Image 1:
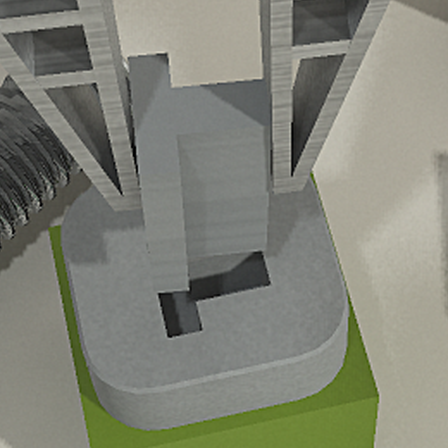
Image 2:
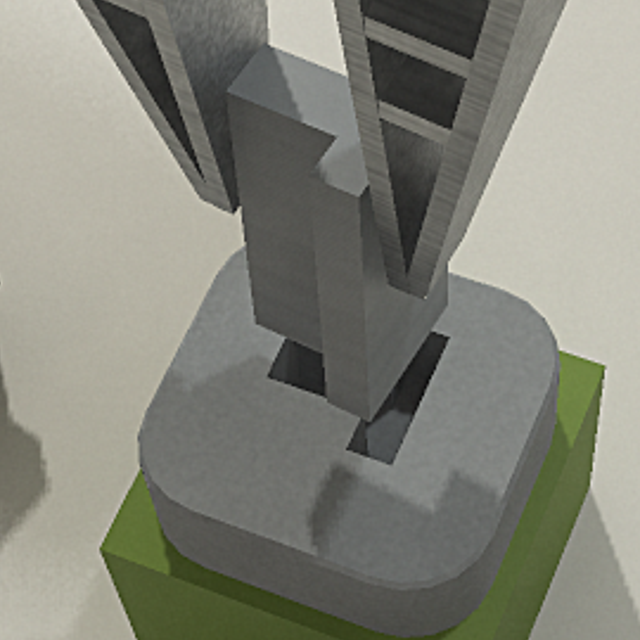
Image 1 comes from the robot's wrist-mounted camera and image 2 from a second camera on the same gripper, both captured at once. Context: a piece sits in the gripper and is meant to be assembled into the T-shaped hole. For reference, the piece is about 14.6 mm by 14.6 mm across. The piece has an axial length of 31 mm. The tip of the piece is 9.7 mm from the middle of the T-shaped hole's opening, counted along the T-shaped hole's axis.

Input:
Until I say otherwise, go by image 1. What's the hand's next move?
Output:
Swing the piece's back end 5.4 deg away from the camera, pivoting on its tip. Twist it 6.7 deg counterclockwise, as seen from its back end. Move the piece 0.8 mm toward the camera. Then guide it straight in.
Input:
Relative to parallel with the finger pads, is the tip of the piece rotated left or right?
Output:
left
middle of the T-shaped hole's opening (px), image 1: [211, 277]
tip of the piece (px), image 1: [206, 235]
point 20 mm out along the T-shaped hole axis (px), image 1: [201, 196]
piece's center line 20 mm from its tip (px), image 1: [203, 159]
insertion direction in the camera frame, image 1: [0.07, 0.45, 0.89]
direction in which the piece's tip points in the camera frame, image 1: [0.03, 0.36, 0.93]
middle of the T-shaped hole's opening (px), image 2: [349, 375]
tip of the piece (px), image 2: [339, 331]
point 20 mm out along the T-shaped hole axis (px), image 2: [337, 265]
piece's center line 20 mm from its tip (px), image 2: [330, 191]
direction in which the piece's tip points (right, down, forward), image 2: [0.05, 0.53, 0.85]
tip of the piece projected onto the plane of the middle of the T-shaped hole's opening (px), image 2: [345, 381]
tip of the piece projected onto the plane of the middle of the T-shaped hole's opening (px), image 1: [211, 272]
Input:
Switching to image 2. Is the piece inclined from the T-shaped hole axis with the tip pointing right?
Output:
no
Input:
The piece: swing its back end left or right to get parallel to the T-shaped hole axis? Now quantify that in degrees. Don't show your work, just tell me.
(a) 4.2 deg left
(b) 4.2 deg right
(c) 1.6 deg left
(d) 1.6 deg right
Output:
c
